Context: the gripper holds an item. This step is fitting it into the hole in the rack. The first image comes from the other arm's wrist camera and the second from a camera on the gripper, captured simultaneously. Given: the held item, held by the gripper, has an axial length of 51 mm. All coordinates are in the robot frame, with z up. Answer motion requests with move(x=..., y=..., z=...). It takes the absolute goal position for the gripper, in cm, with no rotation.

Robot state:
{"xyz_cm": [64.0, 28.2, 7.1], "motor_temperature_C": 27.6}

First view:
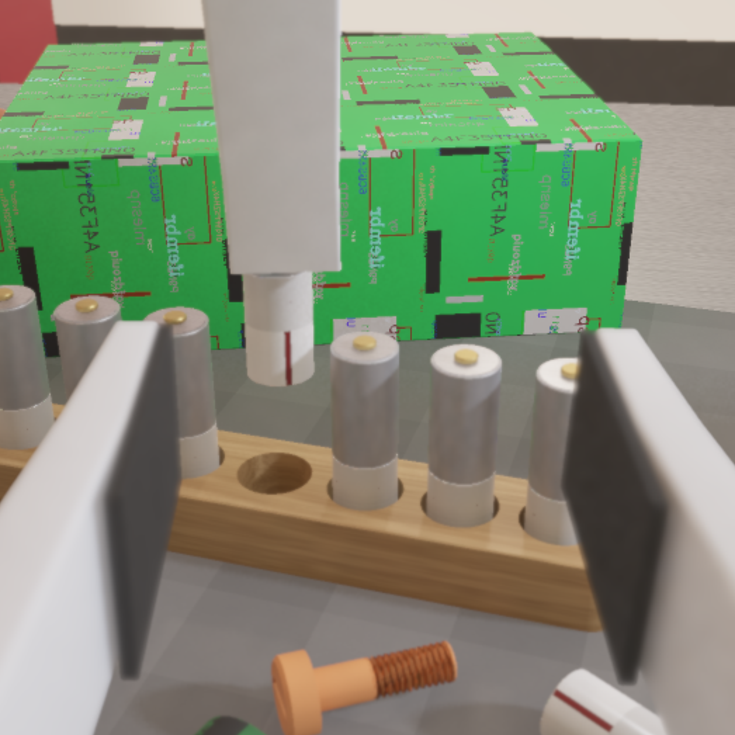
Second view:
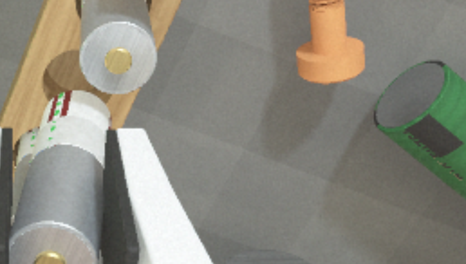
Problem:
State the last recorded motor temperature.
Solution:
27.6 C

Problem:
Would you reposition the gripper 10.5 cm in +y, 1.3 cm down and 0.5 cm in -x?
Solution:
move(x=63.5, y=38.7, z=5.8)
